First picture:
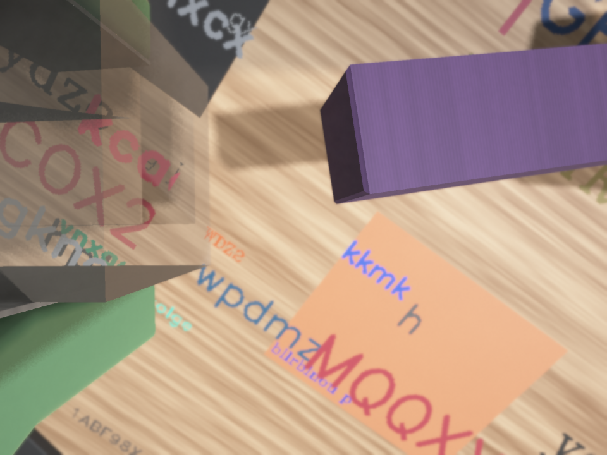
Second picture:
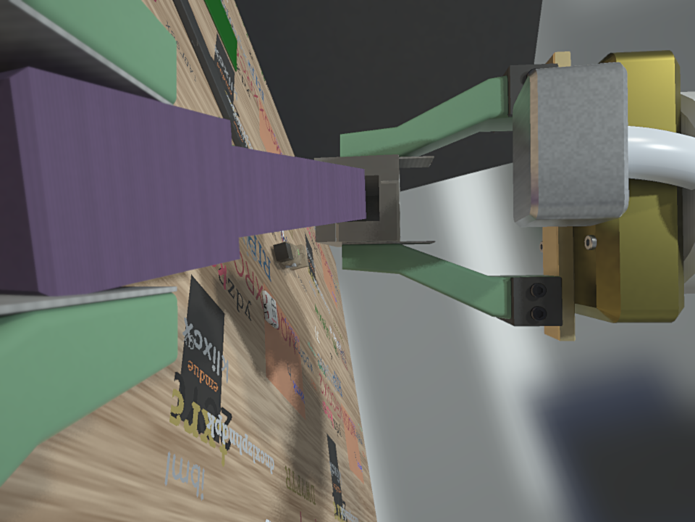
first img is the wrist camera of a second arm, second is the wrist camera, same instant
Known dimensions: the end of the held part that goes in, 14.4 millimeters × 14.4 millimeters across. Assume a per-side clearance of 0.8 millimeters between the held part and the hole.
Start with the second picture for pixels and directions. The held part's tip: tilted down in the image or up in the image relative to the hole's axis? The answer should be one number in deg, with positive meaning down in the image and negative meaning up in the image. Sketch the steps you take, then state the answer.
Tip at (343, 195)
50 mm back along its center line: (250, 194)
If it were straight, that would be at (307, 154)
The difference has a component of 36.2 px down in the image
At about 5.19 px/mm, that's 36.2 / 5.19 = 7.0 mm
Its rear end leans asin(7.0 / 50) = 8° that way, so its tip points up in the image
=> -8
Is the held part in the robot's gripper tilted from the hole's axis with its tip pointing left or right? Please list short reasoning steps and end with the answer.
Tip at (343, 195)
50 mm back along its center line: (250, 194)
If it were straight, that would be at (307, 154)
The difference has a component of 59.8 px left
At about 5.04 px/mm, that's 59.8 / 5.04 = 11.9 mm
Its rear end leans asin(11.9 / 50) = 14° that way, so its tip points right
=> right
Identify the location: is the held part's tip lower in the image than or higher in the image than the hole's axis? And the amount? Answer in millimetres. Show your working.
Tip at (343, 195), hole at (356, 198)
Gap along the axis ≈ 21.2 mm
Pushed straight in, it lands at (351, 204)
Its miss has a component of 5.4 px down in the image
Scale that way ≈ 2.85 px/mm
Offset = 5.4 / 2.85 = 1.9 mm
=> lower, 1.9 mm
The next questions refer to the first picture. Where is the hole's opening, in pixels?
(172, 161)
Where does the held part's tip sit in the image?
(338, 145)
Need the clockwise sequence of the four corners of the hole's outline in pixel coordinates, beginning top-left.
(139, 74), (193, 116), (195, 223), (142, 224)
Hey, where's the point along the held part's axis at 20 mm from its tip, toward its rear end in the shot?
(478, 128)
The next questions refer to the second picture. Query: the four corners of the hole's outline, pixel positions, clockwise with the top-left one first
(333, 176), (378, 175), (379, 220), (334, 222)
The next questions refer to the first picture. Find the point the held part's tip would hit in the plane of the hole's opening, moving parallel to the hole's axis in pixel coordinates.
(177, 149)
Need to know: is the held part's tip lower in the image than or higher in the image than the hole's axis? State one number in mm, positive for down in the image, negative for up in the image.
-1.5
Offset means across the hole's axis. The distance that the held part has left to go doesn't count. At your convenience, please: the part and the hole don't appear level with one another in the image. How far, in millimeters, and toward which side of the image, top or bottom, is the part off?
Toward the top, 1.5 mm
